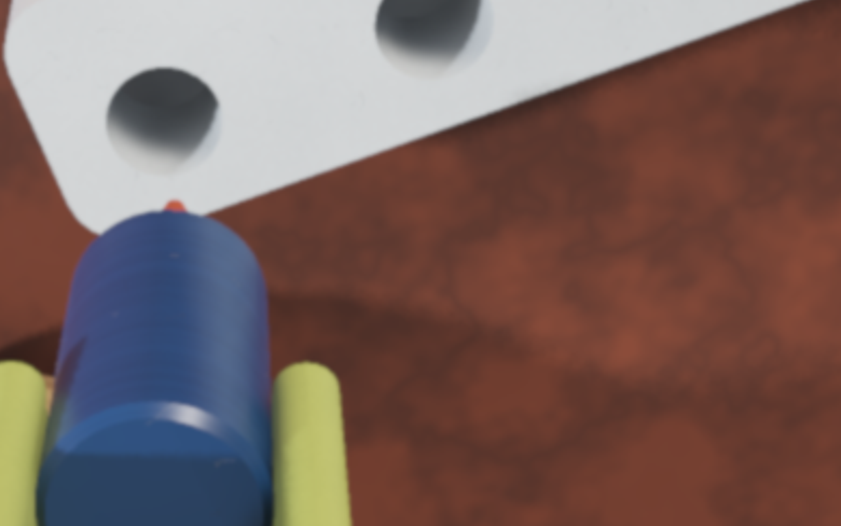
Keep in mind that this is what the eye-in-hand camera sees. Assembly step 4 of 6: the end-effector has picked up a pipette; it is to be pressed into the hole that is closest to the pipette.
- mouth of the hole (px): (164, 122)
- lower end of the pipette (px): (175, 208)
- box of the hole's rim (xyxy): [105, 66, 222, 176]
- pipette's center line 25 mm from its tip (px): (168, 300)
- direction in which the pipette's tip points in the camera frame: [0.01, -0.41, 0.91]
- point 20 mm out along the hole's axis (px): (166, 186)
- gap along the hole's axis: 28.7 mm
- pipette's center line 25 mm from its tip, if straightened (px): (179, 310)
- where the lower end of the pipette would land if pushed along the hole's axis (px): (171, 114)

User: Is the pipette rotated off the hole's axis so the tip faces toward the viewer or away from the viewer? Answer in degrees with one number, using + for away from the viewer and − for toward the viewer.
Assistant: +3

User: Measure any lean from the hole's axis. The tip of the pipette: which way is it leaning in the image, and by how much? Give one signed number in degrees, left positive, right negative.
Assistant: -2°

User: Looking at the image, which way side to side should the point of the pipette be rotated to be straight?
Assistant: Left

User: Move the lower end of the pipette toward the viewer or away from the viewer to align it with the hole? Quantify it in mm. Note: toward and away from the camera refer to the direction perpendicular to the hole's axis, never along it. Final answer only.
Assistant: 1.0 mm away

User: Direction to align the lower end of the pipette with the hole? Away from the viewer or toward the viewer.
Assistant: away
